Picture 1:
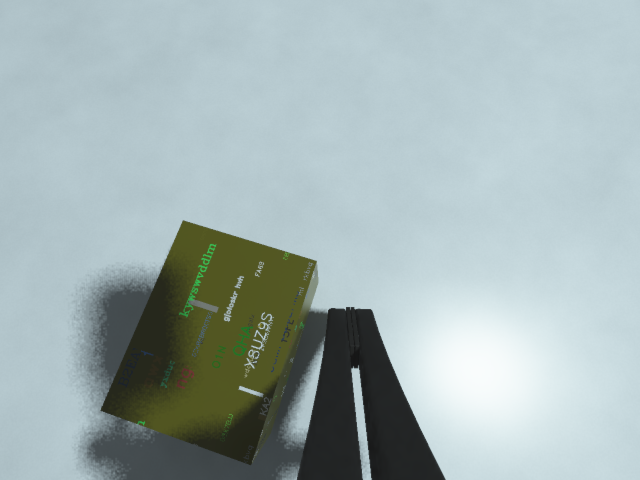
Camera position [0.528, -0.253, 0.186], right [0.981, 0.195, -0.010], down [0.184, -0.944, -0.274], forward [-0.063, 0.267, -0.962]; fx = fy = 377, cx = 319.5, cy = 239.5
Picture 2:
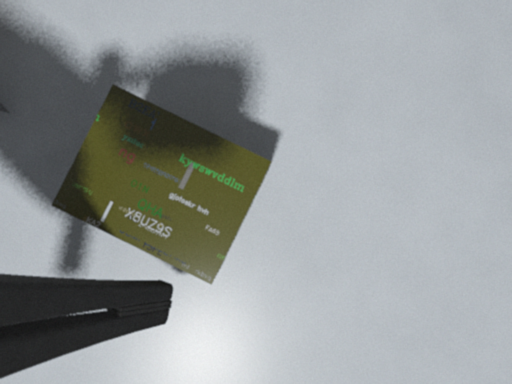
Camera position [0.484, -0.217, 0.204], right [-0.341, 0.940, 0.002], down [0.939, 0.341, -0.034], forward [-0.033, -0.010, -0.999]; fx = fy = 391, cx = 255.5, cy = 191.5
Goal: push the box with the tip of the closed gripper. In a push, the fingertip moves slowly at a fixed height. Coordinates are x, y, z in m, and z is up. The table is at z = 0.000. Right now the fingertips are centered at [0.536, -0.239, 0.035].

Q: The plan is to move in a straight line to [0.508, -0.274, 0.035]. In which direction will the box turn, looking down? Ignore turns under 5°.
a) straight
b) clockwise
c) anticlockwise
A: b

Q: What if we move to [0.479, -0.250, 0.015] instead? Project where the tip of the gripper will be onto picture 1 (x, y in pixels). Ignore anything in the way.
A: [216, 320]

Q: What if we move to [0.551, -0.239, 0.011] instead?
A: [380, 327]

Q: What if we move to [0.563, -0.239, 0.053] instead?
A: [430, 328]

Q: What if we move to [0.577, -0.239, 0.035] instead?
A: [453, 337]
